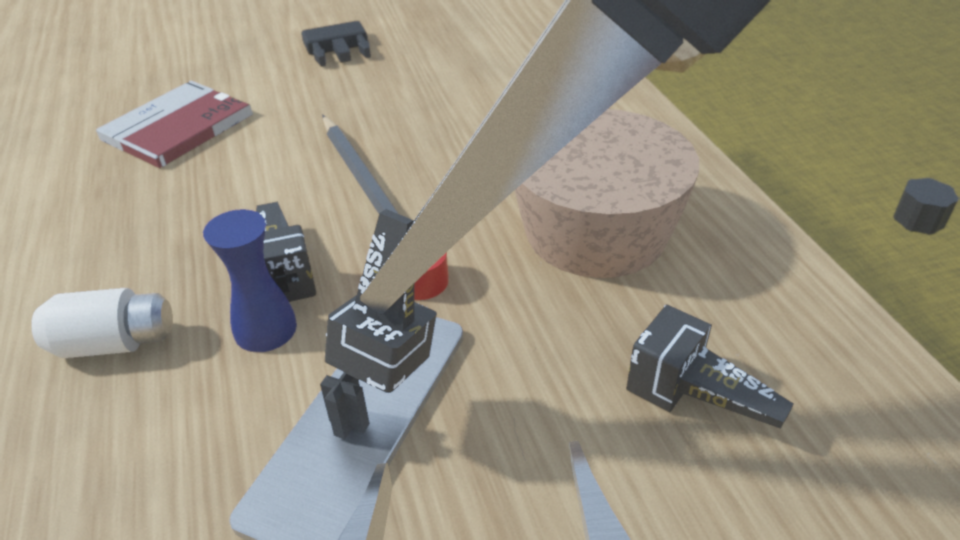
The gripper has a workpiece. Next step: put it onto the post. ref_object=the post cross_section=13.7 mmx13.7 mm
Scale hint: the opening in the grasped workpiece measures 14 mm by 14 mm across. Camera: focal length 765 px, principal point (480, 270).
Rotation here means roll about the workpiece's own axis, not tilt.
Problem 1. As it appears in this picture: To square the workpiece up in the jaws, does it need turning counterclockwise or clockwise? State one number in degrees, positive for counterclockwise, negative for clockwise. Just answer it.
16.5
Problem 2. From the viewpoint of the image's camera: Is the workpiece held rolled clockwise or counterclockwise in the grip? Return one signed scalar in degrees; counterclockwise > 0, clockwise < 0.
-16.5
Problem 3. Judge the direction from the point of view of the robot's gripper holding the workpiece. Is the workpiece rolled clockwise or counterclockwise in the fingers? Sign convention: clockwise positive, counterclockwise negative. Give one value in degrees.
16.5
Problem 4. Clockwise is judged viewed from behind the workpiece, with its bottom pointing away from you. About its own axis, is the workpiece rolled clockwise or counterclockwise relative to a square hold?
clockwise
